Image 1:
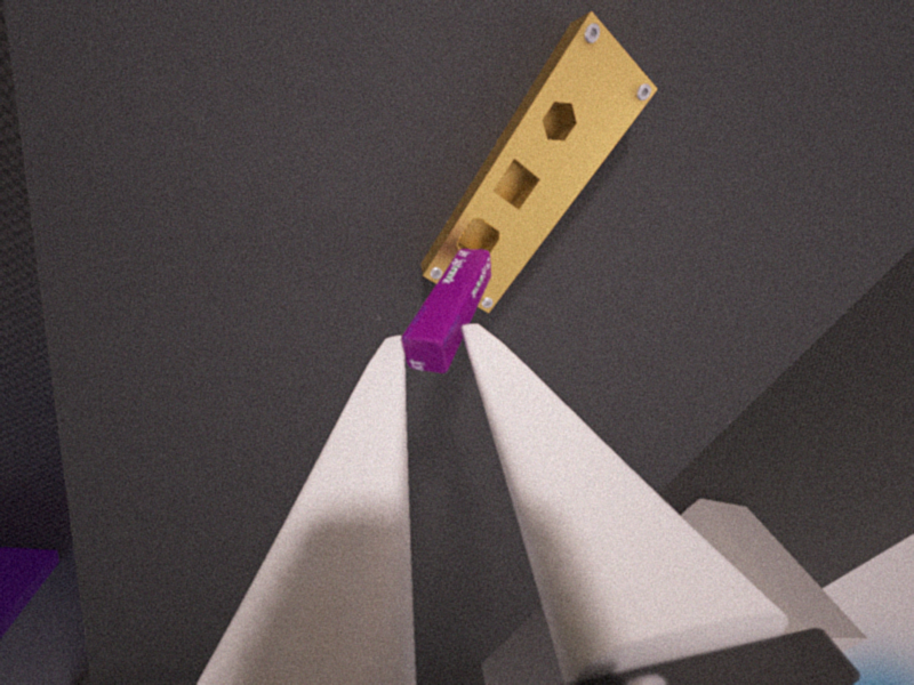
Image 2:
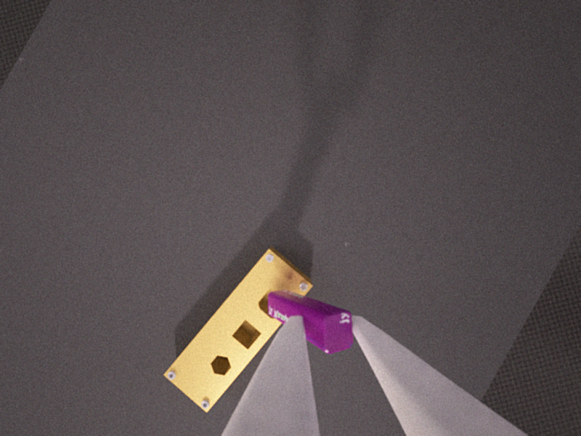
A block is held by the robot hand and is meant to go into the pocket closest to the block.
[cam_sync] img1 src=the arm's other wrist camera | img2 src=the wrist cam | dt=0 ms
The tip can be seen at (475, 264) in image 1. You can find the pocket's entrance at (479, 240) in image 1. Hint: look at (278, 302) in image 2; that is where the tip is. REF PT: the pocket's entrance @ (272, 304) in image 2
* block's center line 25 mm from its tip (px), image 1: (461, 289)
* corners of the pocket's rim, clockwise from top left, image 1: (475, 215), (503, 234), (482, 263), (455, 246)
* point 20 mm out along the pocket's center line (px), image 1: (487, 251)
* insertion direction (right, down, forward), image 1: [-0.15, -0.52, 0.84]
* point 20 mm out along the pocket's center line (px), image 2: (270, 313)
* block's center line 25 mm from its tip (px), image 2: (293, 309)
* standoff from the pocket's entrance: 16.0 mm
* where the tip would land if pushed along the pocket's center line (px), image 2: (279, 295)
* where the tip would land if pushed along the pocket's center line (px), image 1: (469, 254)
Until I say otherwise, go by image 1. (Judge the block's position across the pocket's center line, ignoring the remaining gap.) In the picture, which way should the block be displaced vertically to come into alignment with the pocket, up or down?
Up
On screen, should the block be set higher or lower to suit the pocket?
higher
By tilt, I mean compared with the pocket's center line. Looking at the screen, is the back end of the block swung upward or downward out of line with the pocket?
downward
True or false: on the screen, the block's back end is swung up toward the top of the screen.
False
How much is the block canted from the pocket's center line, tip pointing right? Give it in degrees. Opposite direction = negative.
27
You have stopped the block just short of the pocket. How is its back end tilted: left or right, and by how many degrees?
Left, 27°
